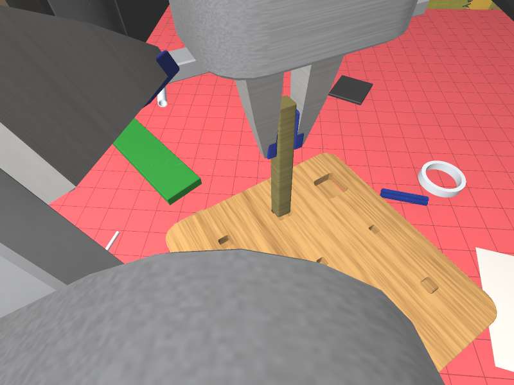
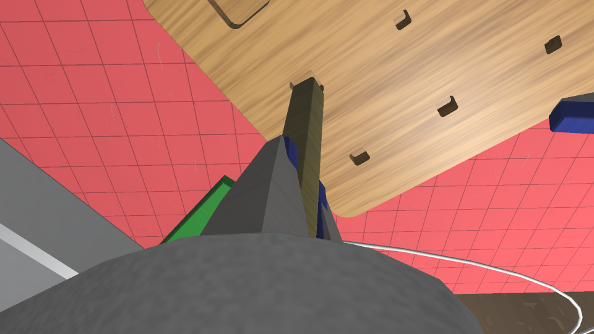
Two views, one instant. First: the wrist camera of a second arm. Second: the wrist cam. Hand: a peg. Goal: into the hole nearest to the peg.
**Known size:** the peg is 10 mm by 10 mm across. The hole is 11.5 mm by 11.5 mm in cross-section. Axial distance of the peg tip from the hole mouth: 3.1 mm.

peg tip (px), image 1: [280, 209]
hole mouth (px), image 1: [281, 211]
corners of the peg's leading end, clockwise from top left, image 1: [270, 207], [283, 202], [290, 212], [277, 217]
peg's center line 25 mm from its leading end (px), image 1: [281, 183]
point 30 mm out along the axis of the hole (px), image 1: [284, 184]
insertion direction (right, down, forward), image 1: [0.01, 0.60, 0.80]
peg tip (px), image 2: [308, 91]
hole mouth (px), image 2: [306, 86]
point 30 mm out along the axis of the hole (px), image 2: [310, 120]
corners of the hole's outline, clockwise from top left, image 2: [287, 84], [310, 67], [325, 89], [303, 104]
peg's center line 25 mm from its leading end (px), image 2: [304, 122]
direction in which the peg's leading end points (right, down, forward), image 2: [0.09, -0.61, 0.79]
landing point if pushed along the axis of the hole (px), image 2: [308, 88]
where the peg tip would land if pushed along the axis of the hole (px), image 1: [280, 212]

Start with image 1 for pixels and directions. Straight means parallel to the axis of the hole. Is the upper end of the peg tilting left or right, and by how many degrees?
Left, 3 degrees

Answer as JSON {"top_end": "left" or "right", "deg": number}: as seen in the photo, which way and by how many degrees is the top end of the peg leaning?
{"top_end": "left", "deg": 3}

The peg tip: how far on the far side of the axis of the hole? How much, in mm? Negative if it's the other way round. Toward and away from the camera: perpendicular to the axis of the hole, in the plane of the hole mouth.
-0.7

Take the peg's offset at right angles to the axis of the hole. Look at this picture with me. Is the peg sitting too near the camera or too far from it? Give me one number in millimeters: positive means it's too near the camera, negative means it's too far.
+0.7 mm

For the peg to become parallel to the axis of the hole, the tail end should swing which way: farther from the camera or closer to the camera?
closer

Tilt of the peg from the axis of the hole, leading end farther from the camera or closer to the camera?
closer

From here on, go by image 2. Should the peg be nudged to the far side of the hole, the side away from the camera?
No

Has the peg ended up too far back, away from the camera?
Yes
